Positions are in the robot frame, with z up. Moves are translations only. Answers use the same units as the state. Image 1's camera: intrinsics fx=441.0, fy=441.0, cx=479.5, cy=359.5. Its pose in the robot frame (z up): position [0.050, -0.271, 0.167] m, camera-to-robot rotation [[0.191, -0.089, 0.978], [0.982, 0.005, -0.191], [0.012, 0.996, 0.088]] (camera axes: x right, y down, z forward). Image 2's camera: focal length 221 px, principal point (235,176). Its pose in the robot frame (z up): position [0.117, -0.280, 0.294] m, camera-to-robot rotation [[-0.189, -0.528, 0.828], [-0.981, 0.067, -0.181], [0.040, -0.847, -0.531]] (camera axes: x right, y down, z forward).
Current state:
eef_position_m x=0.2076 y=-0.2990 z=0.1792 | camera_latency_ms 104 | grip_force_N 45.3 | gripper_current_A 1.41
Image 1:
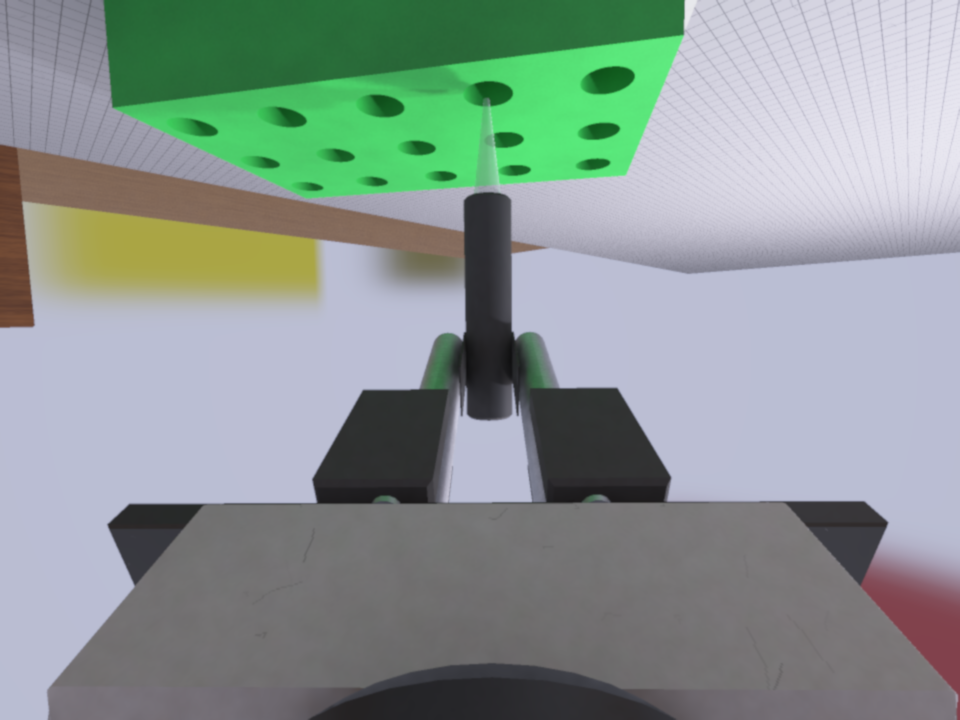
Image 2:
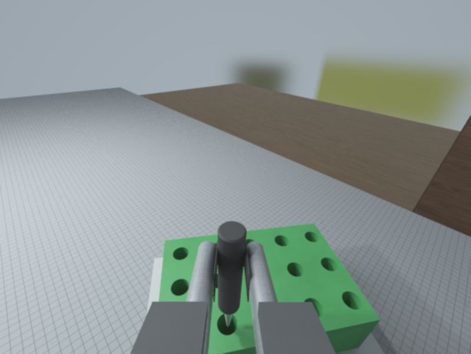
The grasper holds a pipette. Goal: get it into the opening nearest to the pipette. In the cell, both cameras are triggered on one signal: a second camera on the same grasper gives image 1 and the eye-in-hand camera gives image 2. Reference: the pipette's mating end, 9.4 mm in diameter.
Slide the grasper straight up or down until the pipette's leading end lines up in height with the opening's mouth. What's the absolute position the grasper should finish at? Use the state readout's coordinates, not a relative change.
x=0.2076 y=-0.2990 z=0.1766
